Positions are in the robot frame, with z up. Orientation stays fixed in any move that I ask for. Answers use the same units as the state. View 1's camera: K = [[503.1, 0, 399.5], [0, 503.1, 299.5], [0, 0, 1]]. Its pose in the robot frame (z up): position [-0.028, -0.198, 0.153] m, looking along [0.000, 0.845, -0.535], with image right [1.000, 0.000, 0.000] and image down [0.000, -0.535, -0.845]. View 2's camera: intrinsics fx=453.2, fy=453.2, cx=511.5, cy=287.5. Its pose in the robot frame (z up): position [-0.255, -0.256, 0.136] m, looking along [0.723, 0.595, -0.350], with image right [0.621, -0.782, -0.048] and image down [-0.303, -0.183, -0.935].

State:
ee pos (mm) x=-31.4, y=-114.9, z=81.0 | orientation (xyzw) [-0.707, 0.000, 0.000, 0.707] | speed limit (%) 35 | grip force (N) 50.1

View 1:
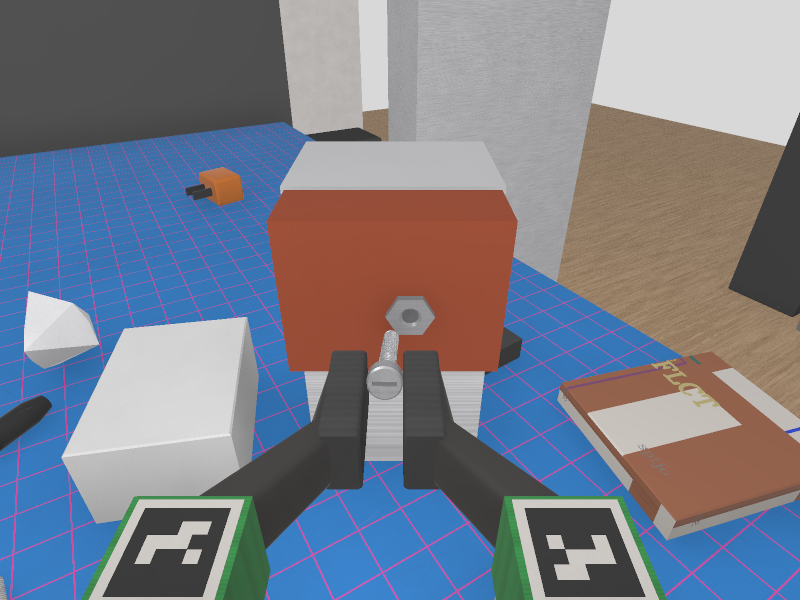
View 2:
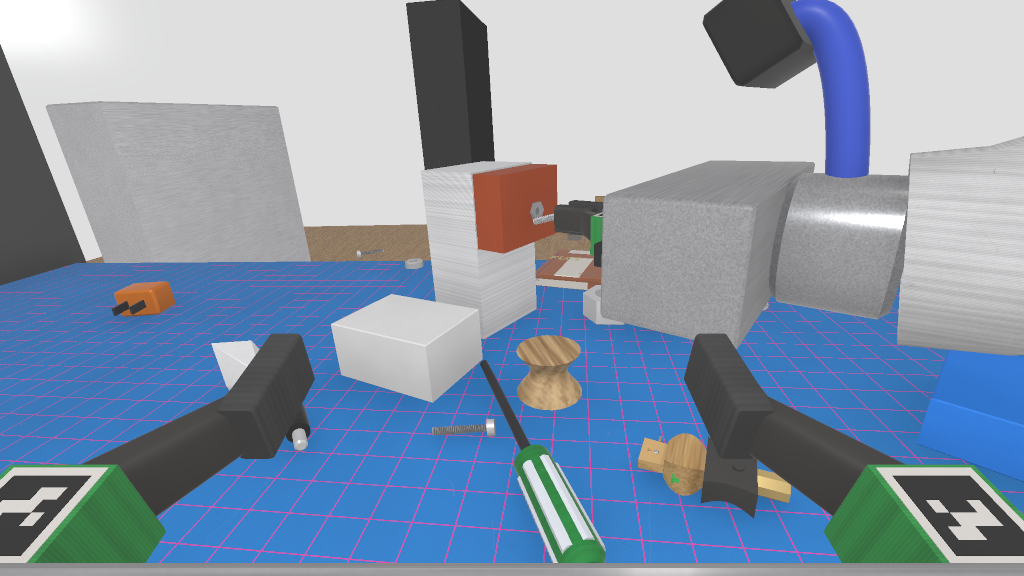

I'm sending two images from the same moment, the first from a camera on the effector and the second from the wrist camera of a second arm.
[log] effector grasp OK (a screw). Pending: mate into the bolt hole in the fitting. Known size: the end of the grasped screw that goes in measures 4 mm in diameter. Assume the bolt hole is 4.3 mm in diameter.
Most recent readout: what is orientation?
[-0.707, 0.000, 0.000, 0.707]
